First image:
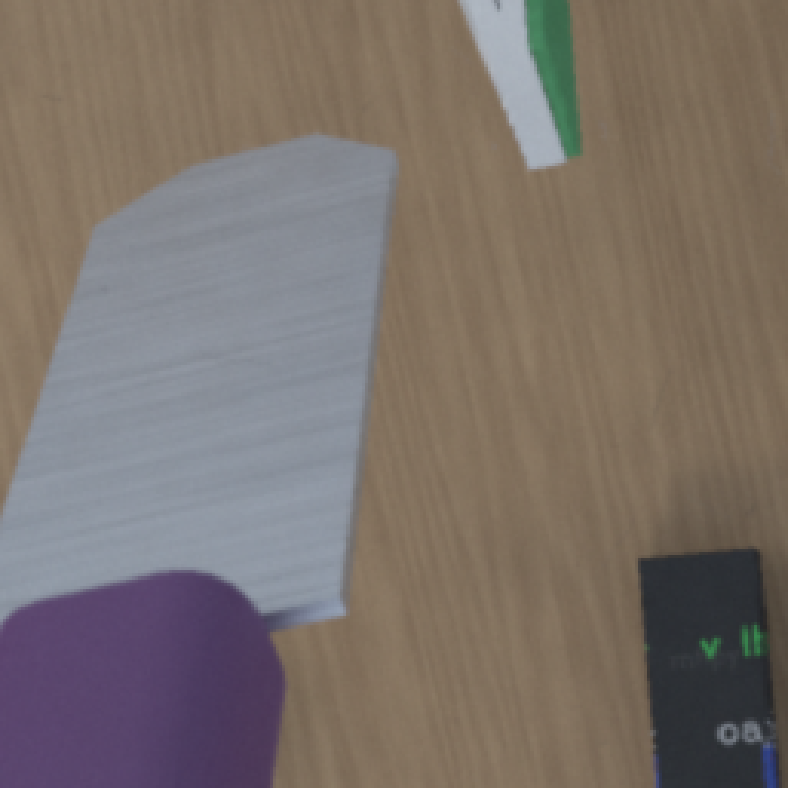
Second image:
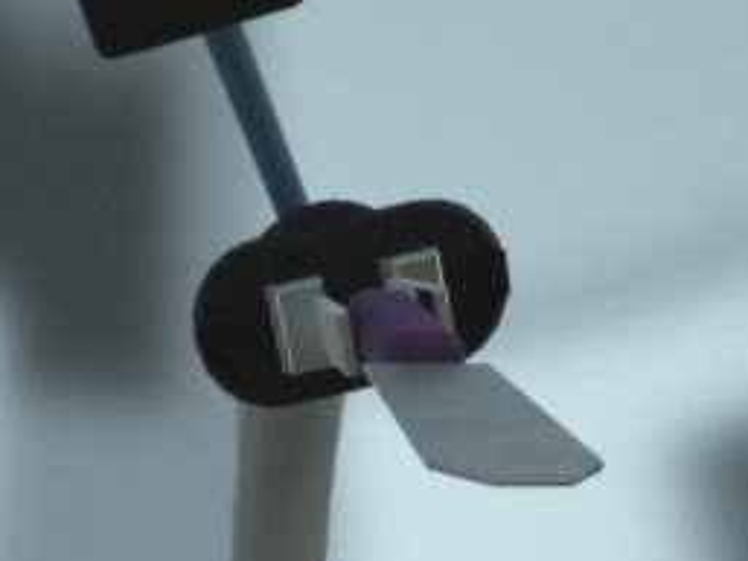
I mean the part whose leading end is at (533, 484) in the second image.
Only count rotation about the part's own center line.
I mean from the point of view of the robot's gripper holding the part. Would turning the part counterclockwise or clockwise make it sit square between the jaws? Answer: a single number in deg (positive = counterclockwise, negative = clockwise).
-14

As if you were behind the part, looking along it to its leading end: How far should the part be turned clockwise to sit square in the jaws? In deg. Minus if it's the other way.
+14

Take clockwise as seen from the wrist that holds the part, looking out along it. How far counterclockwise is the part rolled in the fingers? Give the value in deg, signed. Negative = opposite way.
+14
